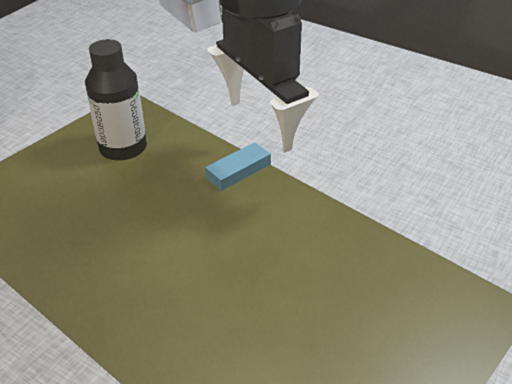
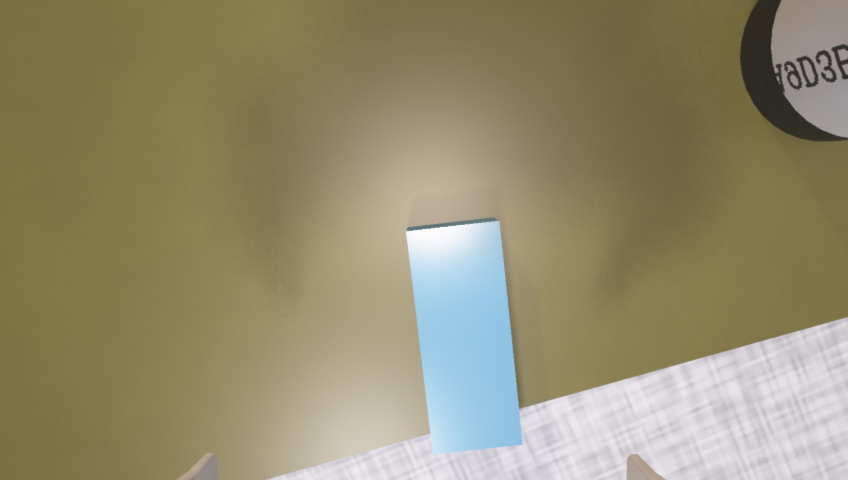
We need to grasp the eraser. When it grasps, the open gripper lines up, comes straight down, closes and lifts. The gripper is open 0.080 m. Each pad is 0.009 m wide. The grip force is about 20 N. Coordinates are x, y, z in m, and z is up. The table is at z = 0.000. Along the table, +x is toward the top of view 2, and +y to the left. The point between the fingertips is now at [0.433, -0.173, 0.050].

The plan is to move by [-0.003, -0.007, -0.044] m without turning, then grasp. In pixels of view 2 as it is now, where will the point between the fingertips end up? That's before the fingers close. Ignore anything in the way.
[449, 405]

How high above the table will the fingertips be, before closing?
0.006 m

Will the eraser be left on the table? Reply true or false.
false
